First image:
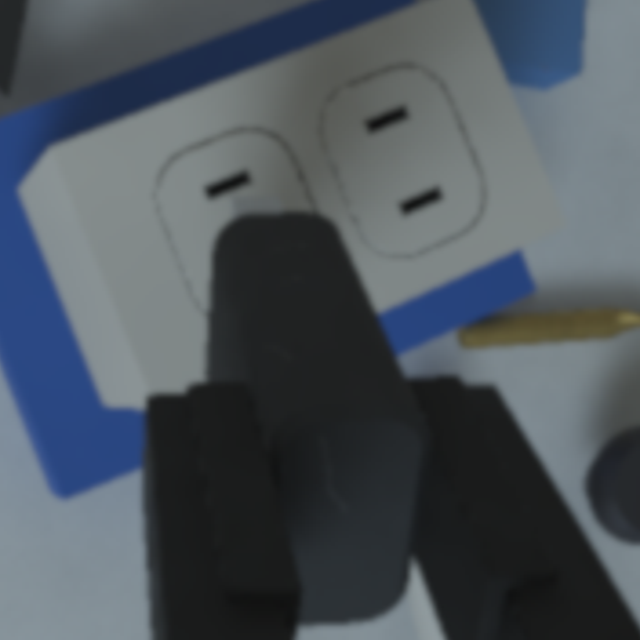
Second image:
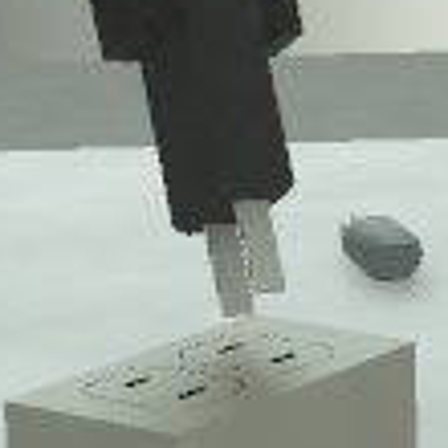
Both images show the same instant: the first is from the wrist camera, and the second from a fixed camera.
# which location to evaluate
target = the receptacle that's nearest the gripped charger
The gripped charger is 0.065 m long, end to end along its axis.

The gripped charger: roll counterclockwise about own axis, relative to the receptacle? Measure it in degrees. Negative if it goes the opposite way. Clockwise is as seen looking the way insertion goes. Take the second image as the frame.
-20
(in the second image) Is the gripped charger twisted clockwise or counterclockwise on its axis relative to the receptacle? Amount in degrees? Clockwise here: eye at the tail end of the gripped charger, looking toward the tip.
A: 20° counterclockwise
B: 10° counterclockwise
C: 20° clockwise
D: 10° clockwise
C
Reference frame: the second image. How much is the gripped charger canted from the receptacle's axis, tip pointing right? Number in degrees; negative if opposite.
10
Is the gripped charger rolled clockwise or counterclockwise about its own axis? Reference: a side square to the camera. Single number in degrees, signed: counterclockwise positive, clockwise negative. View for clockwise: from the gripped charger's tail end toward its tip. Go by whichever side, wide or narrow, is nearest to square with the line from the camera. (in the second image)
30
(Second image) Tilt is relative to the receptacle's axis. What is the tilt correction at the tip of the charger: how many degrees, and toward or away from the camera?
29° away from the camera
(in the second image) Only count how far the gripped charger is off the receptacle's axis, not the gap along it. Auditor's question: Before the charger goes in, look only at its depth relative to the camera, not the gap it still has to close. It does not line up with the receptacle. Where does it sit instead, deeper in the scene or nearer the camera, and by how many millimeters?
Deeper in the scene, 3.4 mm
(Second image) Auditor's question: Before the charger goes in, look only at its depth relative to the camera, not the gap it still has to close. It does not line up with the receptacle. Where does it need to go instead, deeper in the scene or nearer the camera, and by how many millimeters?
Nearer the camera, 3.4 mm
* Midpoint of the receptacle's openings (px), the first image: (245, 227)
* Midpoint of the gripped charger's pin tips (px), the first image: (250, 244)
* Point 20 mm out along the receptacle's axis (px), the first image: (282, 210)
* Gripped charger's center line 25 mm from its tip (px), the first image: (280, 334)
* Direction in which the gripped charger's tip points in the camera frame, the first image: [-0.01, -0.31, 0.95]
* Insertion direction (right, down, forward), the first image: [-0.10, 0.22, 0.97]
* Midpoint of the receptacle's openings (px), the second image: (257, 353)
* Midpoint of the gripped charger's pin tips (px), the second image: (254, 304)
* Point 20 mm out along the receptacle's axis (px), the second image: (255, 246)
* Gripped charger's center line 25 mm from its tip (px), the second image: (227, 177)
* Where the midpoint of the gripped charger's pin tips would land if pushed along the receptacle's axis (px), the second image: (255, 348)
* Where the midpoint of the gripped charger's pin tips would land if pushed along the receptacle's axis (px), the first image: (236, 249)
